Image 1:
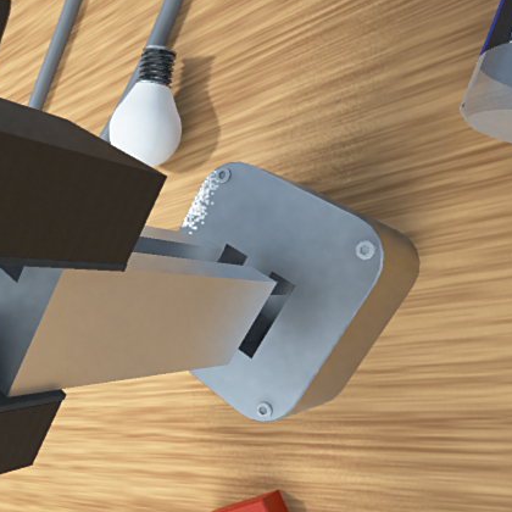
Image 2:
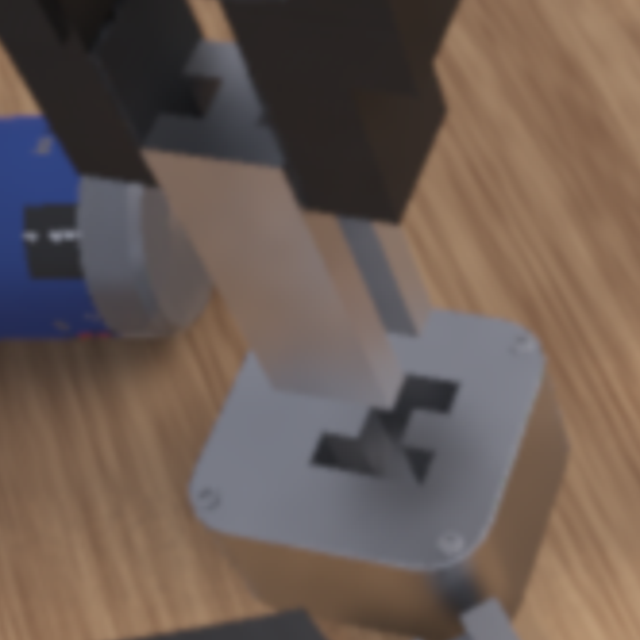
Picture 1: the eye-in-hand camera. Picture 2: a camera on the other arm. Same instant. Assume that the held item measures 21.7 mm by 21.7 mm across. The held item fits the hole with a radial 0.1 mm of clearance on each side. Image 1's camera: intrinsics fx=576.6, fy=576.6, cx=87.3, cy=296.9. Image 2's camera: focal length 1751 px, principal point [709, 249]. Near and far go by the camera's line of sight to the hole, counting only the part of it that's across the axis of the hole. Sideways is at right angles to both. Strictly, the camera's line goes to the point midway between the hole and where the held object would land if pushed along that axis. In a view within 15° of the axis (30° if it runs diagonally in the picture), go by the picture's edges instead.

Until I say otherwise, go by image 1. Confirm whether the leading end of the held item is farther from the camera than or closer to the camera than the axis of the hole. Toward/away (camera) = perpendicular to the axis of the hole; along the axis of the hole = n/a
closer

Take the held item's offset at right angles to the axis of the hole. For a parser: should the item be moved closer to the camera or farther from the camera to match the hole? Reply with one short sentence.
It should be moved farther from the camera.

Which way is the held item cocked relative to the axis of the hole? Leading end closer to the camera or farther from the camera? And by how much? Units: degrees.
1 degree farther

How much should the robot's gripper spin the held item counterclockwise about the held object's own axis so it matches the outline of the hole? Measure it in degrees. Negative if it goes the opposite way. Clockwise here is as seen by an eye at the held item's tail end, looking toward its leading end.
0

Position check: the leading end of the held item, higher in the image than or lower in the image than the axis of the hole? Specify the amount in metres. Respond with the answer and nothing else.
0.0003 m higher
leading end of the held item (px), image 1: [214, 299]
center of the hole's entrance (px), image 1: [238, 300]
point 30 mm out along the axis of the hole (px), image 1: [174, 299]
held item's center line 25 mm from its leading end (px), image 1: [152, 297]
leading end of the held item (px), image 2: [354, 347]
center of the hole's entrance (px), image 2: [385, 423]
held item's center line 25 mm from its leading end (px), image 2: [315, 264]
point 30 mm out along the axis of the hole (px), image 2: [345, 333]
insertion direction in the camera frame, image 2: [0.08, 0.59, 0.81]
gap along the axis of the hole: 0.0196 m
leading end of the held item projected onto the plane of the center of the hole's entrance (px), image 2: [380, 405]
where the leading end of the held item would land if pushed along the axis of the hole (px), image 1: [253, 299]
